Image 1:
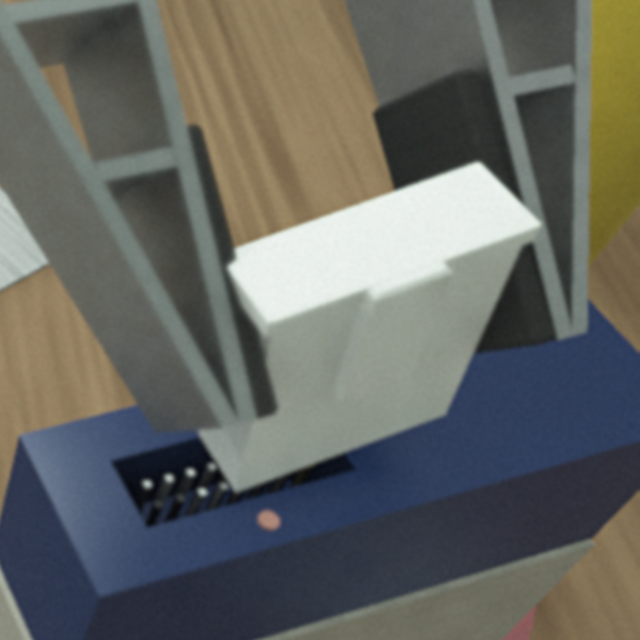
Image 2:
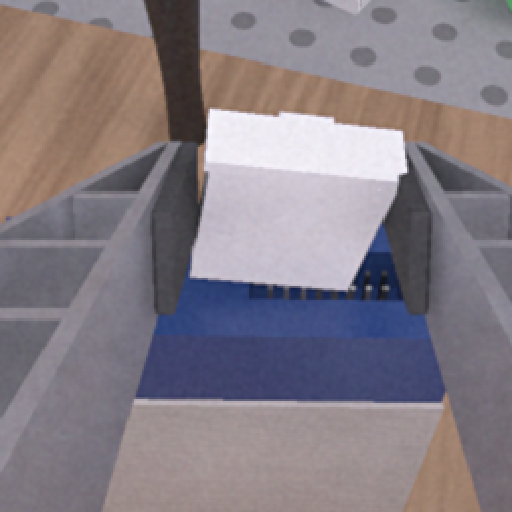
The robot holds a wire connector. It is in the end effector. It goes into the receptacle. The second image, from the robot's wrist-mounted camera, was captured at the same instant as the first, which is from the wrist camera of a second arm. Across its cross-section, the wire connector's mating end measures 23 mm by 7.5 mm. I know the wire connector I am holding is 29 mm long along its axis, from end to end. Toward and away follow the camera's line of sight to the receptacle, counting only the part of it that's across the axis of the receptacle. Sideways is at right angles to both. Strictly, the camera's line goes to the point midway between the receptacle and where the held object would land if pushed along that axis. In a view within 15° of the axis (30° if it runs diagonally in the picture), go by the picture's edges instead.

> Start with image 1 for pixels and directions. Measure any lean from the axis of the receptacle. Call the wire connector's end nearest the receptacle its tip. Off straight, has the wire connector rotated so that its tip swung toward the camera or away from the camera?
Away from the camera
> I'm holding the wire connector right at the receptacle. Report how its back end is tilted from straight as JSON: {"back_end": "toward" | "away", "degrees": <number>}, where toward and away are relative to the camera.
{"back_end": "toward", "degrees": 7}
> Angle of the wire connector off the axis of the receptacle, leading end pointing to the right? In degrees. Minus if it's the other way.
6
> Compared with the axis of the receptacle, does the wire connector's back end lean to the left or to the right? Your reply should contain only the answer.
left
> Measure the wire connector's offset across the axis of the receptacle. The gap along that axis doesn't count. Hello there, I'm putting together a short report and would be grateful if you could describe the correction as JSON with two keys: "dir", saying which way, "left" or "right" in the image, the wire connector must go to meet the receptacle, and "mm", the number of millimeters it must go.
{"dir": "left", "mm": 5.6}
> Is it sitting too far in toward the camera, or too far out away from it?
Too far out away from it
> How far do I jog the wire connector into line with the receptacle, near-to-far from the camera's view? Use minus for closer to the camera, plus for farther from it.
-6.8 mm
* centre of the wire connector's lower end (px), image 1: (319, 425)
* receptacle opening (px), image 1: (232, 465)
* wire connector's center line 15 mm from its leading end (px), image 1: (346, 338)
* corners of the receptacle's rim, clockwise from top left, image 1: (110, 460), (312, 407), (356, 469), (147, 528)
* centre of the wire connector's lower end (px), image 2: (269, 261)
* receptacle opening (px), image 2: (328, 275)
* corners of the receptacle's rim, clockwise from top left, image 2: (251, 250), (404, 252), (409, 301), (248, 299)
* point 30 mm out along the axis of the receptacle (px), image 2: (340, 155)
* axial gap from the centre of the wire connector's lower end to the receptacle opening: 3.6 mm
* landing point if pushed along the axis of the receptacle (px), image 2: (270, 273)
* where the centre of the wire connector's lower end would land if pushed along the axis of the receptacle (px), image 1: (308, 445)
